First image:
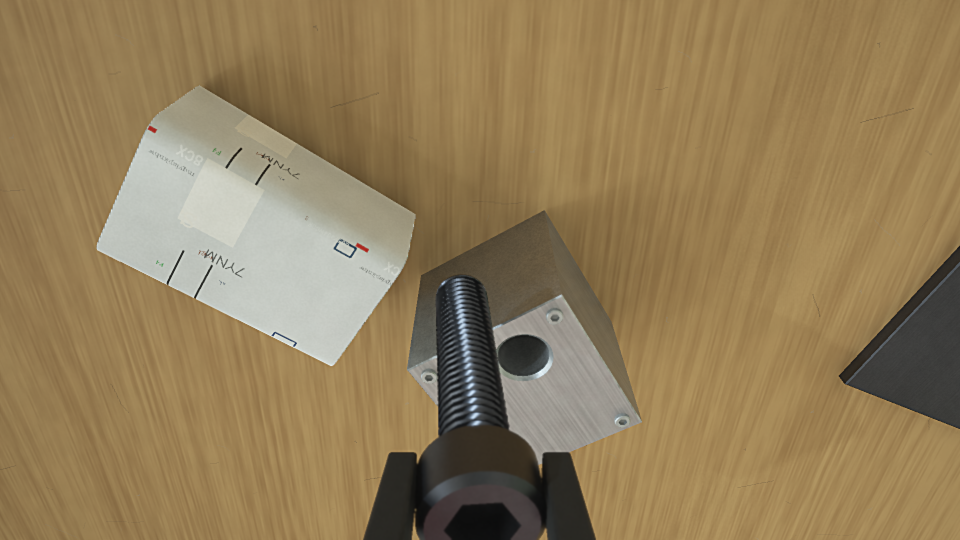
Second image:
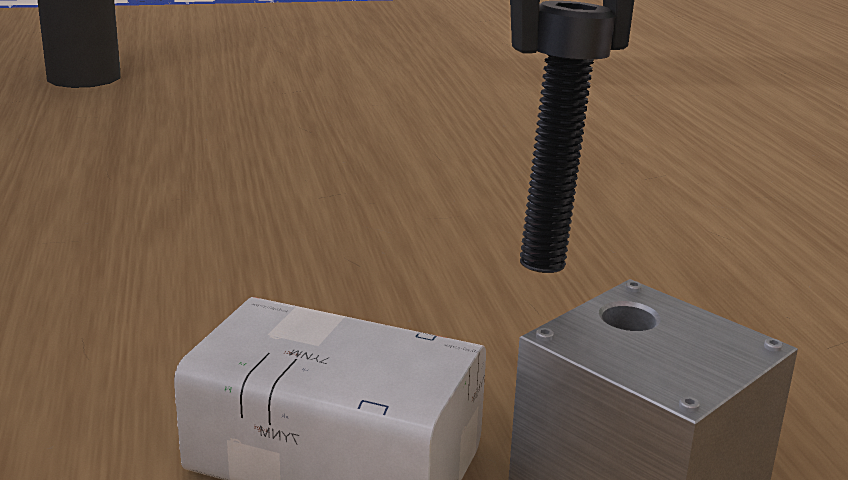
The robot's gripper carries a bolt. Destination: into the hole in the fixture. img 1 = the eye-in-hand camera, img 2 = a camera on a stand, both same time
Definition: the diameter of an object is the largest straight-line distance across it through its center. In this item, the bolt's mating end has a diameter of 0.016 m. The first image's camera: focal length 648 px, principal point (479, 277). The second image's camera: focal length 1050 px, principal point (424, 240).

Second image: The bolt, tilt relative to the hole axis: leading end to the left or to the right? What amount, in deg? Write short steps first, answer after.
Leading end at (542, 264)
50 mm back along its center line: (560, 122)
If it were straight, that would be at (554, 124)
The difference has a component of 6.1 px to the right
At about 3.13 px/mm, that's 6.1 / 3.13 = 1.9 mm
Its tail end leans asin(1.9 / 50) = 2° that way, so its leading end points to the left
Answer: Left, 2°
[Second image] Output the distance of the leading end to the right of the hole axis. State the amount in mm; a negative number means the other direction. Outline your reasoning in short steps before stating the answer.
Leading end at (542, 264), hole at (629, 315)
Gap along the axis ≈ 6.3 mm
Pushed straight in, it lands at (540, 281)
Its miss has a component of 91.8 px to the left
Scale that way ≈ 3.04 px/mm
Offset = 91.8 / 3.04 = 30.2 mm
Answer: -30.2
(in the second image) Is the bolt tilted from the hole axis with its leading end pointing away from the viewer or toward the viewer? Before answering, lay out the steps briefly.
Leading end at (542, 264)
50 mm back along its center line: (560, 122)
If it were straight, that would be at (554, 124)
The difference has a component of 4.0 px away from the viewer
At about 1.0 px/mm, that's 4.0 / 1.0 = 4.0 mm
Its tail end leans asin(4.0 / 50) = 5° that way, so its leading end points toward the viewer
Answer: Toward
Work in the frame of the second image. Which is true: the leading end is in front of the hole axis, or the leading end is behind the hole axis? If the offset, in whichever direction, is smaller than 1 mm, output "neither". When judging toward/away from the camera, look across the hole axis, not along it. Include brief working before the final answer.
The second image: leading end at (542, 264), hole at (629, 315)
The first image: leading end at (461, 296), hole at (523, 358)
Let g be the gap along the axis, d the offset away from the second image's camera, and s the offset to the right in the second image
s ≈ -30.2 mm
In the second image it looks 13.1 mm out along the axis: 0.88 g + 0.47 d + 0.02 s = 13.1
In the first image it looks -20.1 mm out along the axis: 0.62 g - 0.67 d + 0.4 s = -20.1
Solving: g = 6.1 mm, d = 17.7 mm
Answer: Behind
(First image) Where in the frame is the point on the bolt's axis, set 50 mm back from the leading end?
(470, 400)
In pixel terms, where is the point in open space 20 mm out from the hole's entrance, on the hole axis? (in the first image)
(527, 398)
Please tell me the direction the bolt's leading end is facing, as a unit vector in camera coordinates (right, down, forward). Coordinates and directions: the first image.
[-0.07, -0.46, 0.88]
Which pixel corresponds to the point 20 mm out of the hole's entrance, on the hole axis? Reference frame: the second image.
(636, 260)
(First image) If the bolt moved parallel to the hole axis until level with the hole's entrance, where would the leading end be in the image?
(461, 285)
